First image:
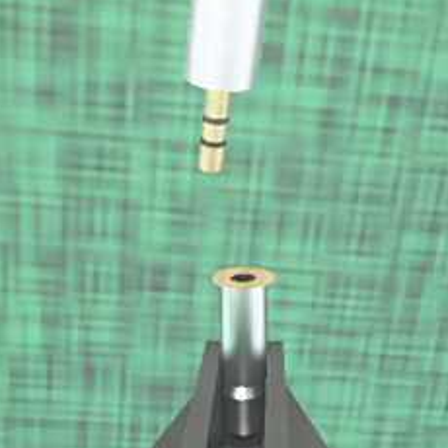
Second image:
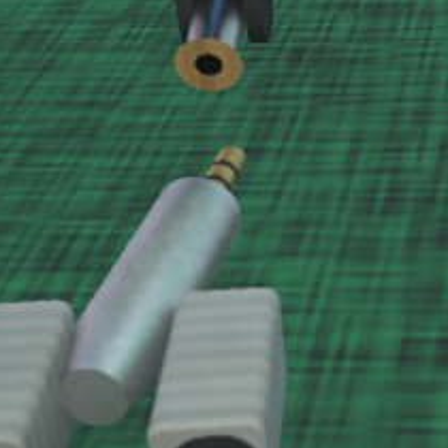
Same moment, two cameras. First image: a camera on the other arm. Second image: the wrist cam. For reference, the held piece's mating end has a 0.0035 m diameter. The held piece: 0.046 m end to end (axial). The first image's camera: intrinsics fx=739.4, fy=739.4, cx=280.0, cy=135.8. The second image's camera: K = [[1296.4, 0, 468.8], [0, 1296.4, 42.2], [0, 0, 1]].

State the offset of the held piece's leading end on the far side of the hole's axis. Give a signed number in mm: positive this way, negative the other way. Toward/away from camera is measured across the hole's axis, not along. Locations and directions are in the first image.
2.6

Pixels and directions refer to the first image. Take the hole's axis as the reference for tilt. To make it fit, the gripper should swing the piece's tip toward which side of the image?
Right

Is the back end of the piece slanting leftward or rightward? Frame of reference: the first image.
It slants rightward.

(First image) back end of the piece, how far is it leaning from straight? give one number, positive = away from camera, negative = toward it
-15°

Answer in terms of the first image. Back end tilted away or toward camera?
toward

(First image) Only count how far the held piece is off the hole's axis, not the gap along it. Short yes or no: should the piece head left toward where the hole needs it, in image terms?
No

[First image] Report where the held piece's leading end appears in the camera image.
[209, 169]

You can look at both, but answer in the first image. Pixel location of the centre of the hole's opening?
[243, 278]

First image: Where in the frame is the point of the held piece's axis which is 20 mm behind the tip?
[224, 35]

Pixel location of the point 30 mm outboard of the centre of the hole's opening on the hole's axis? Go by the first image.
[241, 68]

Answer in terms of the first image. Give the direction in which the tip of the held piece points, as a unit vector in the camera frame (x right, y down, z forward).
[-0.14, 0.91, 0.40]

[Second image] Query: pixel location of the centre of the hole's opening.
[208, 64]

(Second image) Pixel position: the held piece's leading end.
[233, 156]

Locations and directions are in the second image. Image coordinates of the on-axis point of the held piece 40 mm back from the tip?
[117, 356]

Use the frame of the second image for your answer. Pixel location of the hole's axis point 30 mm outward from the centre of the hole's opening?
[174, 231]

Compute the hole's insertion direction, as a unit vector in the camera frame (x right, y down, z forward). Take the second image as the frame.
[-0.03, -0.61, 0.79]

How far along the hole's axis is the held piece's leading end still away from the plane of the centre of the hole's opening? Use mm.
15.4 mm

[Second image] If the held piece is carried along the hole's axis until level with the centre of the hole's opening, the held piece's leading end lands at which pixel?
[246, 77]

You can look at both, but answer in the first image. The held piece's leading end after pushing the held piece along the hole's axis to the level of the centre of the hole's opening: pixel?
[211, 272]

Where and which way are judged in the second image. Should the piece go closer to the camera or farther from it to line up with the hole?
Closer

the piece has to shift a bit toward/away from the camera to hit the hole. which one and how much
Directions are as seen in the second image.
toward, 1.0 mm

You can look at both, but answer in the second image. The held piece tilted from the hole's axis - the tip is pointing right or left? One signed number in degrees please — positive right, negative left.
11

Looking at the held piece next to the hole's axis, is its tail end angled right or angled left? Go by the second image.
Left
